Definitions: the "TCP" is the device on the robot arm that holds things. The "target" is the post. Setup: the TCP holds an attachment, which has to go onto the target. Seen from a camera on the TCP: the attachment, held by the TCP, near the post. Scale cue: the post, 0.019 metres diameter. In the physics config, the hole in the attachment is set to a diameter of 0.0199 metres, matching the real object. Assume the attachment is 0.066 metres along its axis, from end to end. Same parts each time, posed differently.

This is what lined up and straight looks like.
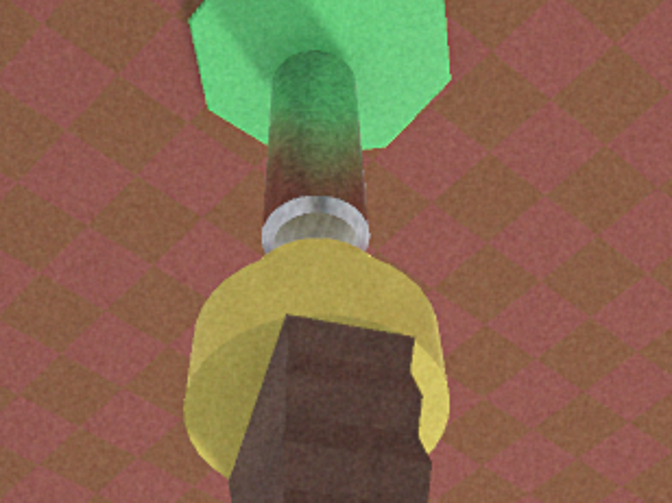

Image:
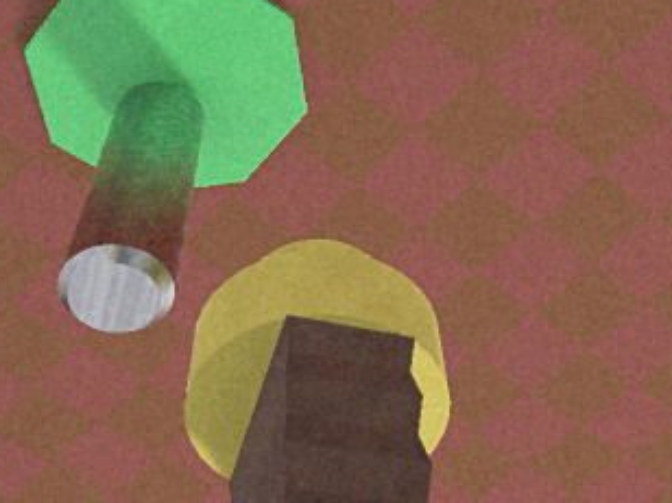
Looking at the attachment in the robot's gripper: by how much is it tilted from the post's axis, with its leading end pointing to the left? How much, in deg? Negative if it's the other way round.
0
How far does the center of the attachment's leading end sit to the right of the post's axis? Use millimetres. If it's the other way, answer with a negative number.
32.5
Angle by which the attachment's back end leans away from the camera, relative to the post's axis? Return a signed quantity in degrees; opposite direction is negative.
0
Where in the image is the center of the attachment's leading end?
[316, 293]
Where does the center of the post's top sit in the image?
[114, 298]

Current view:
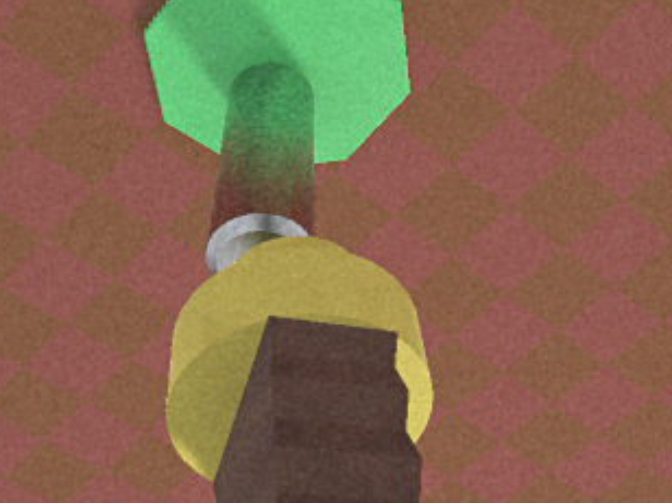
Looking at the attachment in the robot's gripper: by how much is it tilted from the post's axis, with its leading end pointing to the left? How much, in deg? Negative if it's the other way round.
4
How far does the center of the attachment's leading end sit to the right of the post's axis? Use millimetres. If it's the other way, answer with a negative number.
5.7
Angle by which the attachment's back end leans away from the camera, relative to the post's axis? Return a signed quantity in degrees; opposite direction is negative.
1
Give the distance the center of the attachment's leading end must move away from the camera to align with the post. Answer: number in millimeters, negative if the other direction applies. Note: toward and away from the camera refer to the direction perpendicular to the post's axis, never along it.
2.5
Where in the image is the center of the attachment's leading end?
[293, 289]
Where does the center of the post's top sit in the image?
[260, 264]

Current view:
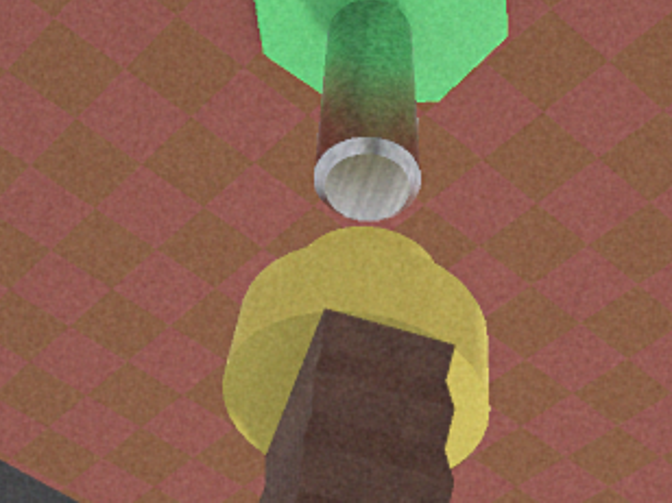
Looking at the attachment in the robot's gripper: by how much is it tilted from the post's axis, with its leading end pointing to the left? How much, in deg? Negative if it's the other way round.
-4
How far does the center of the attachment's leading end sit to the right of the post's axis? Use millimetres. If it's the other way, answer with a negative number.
0.5
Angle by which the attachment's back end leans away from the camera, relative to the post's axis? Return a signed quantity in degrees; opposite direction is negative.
2
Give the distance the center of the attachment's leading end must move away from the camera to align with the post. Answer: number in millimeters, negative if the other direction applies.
-5.1
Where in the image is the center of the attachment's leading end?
[368, 278]
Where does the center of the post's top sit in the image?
[367, 187]

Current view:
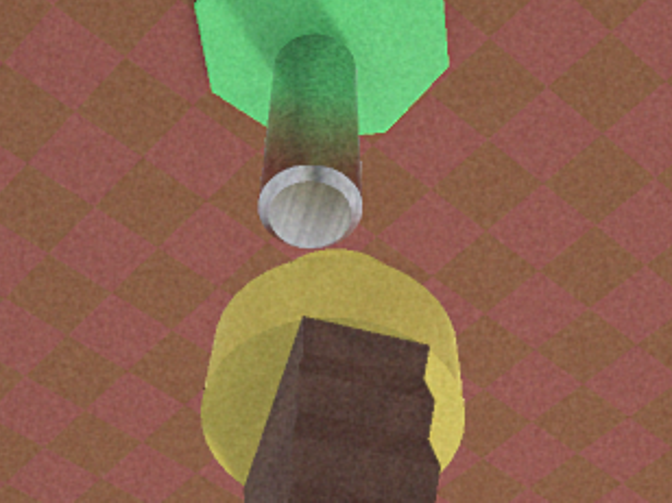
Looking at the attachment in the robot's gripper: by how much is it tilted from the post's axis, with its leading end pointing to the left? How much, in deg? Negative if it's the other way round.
-2
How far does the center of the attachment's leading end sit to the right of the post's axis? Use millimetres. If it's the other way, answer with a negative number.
4.8
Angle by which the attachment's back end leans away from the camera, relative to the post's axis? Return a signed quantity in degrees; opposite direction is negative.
-2
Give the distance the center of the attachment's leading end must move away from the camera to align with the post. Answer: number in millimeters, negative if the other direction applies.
-4.8
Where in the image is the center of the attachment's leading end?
[337, 304]
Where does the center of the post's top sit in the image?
[310, 215]

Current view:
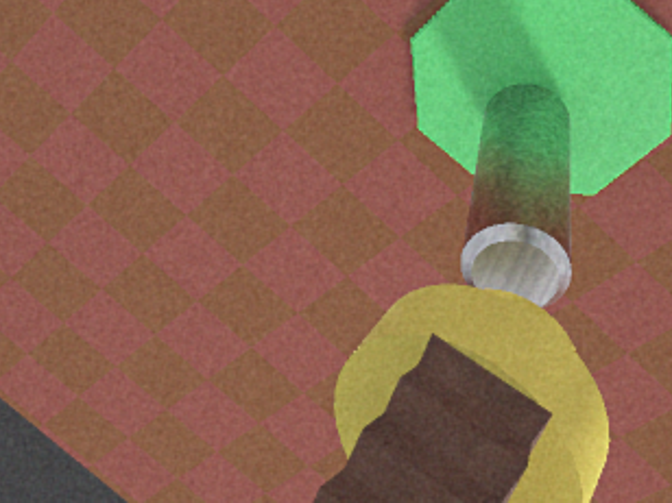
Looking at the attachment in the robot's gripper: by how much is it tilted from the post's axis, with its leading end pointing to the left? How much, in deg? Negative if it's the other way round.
-18
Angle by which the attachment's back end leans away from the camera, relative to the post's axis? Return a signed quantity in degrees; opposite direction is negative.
-4
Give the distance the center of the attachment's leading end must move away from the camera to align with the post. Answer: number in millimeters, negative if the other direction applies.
-3.4
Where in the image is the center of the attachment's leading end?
[509, 352]
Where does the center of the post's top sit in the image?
[514, 276]

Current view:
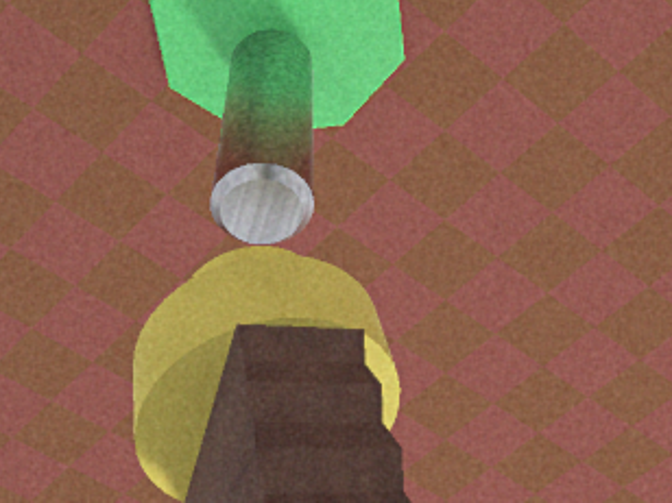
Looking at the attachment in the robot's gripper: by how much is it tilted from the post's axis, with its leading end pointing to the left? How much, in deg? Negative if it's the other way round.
10
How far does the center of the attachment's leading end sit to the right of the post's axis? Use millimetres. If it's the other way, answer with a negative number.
-0.8
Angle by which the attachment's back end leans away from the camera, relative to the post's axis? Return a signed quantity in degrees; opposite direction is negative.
-2
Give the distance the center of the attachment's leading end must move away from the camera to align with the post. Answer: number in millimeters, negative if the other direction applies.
-1.5
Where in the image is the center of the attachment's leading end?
[250, 301]
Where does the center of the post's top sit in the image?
[261, 212]

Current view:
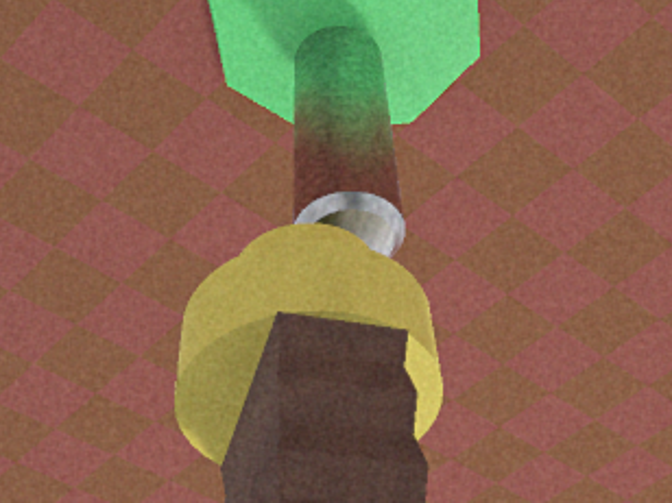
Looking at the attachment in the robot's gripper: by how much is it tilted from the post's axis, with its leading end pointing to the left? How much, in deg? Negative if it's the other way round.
1
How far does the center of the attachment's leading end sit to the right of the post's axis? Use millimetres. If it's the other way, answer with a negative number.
-7.3
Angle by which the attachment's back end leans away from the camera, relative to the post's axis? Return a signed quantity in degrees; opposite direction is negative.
0
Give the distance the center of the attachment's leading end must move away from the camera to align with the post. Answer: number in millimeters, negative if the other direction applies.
-0.9
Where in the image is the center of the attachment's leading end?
[305, 274]
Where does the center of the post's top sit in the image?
[349, 242]
